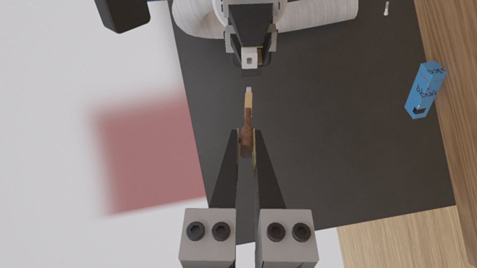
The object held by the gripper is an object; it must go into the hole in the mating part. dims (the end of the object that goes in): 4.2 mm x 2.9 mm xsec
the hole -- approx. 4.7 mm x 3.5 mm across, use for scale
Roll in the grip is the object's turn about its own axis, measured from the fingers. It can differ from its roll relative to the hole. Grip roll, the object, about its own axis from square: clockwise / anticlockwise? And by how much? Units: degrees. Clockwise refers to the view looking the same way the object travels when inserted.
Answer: Can't tell exactly from this view: probably between 32 degrees clockwise and 11 degrees anticlockwise. I'd look again from closer, or from another side.
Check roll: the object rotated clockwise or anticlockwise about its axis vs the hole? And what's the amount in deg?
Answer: Unclear from this view: somewhere between 27 degrees clockwise and 16 degrees anticlockwise. A closer look or another angle would help.
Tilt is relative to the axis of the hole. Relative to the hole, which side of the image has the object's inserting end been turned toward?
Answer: Right
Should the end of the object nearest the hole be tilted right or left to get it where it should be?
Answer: left
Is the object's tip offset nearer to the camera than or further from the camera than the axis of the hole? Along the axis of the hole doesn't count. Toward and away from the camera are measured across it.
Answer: Further
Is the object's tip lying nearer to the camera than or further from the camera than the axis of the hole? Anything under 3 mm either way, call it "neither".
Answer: Further
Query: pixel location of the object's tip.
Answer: (248, 89)
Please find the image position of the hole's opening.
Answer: (249, 61)
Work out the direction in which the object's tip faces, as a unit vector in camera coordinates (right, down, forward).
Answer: [0.05, -0.72, 0.70]
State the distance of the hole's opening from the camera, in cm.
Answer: 19.2 cm
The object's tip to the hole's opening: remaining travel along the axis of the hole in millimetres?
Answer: 25.0 mm
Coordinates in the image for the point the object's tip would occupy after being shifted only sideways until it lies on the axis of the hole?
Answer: (250, 83)
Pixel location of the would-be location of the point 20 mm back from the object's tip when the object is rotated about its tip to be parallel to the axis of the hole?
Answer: (249, 111)
